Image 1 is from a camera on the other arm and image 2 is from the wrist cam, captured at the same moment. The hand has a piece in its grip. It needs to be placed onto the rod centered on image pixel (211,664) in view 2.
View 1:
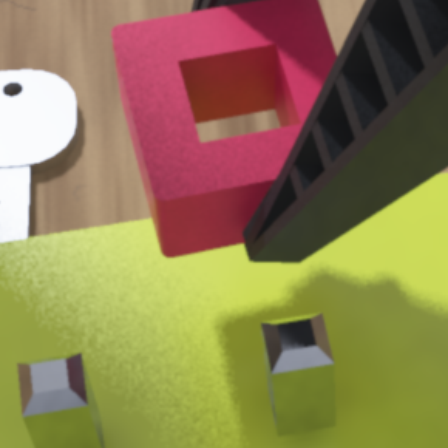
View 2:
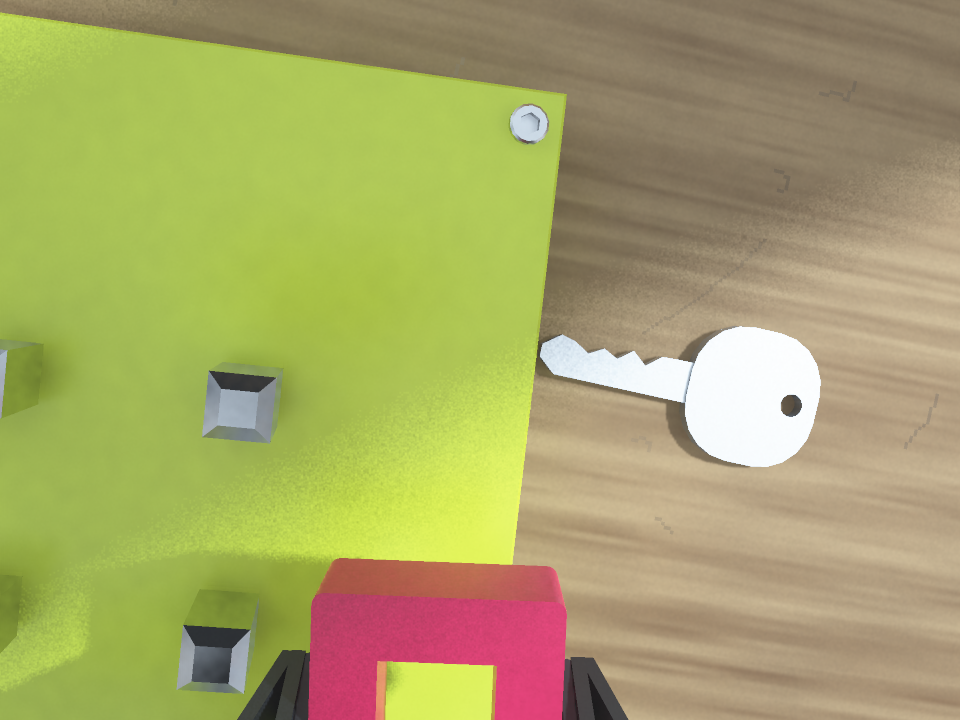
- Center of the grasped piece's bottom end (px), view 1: [240, 155]
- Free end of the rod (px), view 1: [296, 334]
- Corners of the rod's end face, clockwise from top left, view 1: [276, 323], [310, 317], [316, 345], [282, 351]
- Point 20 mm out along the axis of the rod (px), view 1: [290, 243]
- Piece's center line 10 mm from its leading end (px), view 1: [239, 113]
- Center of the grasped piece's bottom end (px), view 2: [439, 671]
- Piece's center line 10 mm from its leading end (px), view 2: [436, 703]
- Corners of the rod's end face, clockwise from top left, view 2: [195, 645], [232, 648], [228, 683], [191, 681]
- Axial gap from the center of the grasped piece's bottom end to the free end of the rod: 4.8 mm
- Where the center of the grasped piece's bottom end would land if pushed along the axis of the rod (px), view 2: [436, 659]
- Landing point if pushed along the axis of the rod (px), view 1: [243, 178]

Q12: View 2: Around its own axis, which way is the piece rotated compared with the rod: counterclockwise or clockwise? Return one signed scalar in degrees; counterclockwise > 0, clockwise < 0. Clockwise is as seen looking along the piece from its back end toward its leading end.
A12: 4

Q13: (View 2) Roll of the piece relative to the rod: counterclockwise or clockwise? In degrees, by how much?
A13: Counterclockwise, 4 deg

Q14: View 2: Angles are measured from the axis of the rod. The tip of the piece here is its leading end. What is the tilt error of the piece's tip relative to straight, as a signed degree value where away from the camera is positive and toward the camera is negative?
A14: -2°

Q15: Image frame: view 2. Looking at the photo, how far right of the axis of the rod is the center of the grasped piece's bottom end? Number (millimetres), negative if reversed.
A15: 29.4

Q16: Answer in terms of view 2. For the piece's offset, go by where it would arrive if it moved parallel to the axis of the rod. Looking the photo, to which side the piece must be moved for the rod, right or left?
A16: Left
